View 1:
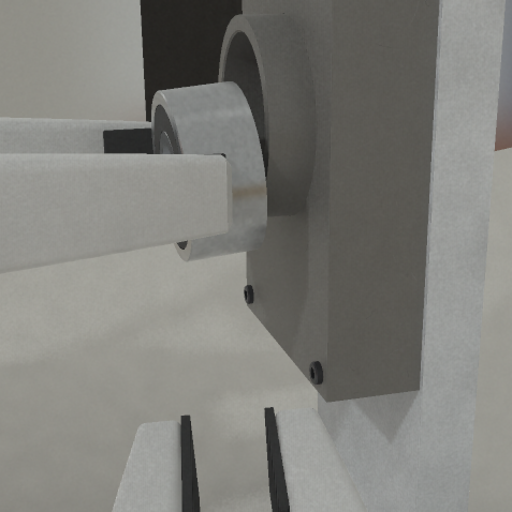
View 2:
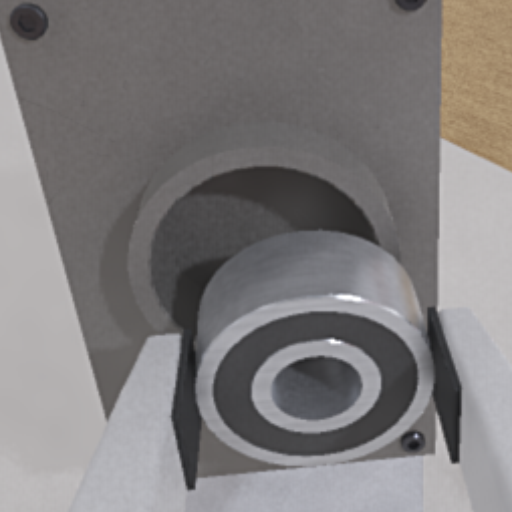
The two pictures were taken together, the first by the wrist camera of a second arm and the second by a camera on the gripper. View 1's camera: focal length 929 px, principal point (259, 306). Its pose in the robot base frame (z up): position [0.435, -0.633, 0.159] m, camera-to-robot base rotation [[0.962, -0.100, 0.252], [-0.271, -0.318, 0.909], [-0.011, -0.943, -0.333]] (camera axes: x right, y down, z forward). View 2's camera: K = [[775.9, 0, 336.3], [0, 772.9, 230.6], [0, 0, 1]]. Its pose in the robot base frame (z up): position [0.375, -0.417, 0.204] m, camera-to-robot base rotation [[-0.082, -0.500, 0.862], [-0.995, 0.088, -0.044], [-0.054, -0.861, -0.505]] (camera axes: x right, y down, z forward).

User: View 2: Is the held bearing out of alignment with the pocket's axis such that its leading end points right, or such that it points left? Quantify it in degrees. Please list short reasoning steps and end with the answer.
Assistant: Leading end at (309, 319)
10 mm back along its center line: (313, 357)
If it were straight, that would be at (312, 353)
The difference has a component of 1.1 px right
At about 5.69 px/mm, that's 1.1 / 5.69 = 0.2 mm
Its back end leans asin(0.2 / 10) = 1° that way, so its leading end points left
Answer: Left, 1 degree

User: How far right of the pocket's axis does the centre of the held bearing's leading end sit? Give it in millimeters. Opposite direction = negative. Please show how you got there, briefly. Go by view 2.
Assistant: Leading end at (309, 319), pocket at (266, 270)
Gap along the axis ≈ 2.0 mm
Pushed straight in, it lands at (308, 313)
Its miss has a component of 40.3 px right
Scale that way ≈ 5.41 px/mm
Offset = 40.3 / 5.41 = 7.4 mm
Answer: +7.4

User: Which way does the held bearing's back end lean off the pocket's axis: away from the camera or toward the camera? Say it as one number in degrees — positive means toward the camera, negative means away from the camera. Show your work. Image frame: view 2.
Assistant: If it were straight, the held bearing would be seen about 37° from end-on
It's seen about 42° from end-on
Its back end leans 42 - 37 = 5° away from the camera, so its leading end points toward the camera
Answer: -5

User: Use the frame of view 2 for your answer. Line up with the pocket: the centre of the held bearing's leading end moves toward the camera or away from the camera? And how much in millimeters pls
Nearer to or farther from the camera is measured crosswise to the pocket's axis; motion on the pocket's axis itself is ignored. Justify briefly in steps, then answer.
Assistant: View 2: leading end at (309, 319), pocket at (266, 270)
View 1: leading end at (241, 166), pocket at (241, 119)
Let g be the gap along the axis, d the offset away from view 2's camera, and s the offset to the right in view 2
s ≈ 7.4 mm
In view 2 it looks 9.3 mm out along the axis: 0.54 g + 0.84 d - 0.04 s = 9.3
In view 1 it looks 0.6 mm out along the axis: 0.97 g + 0.05 d - 0.24 s = 0.6
Solving: g = 1.9 mm, d = 10.2 mm
Answer: Toward, 10.2 mm
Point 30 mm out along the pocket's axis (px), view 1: (119, 125)
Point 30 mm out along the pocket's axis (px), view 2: (267, 380)
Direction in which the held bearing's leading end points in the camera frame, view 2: [-0.10, -0.57, 0.81]
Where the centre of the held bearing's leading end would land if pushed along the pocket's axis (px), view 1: (249, 166)

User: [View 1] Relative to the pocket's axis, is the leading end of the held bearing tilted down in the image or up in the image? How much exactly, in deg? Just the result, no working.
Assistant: Up, 5 degrees
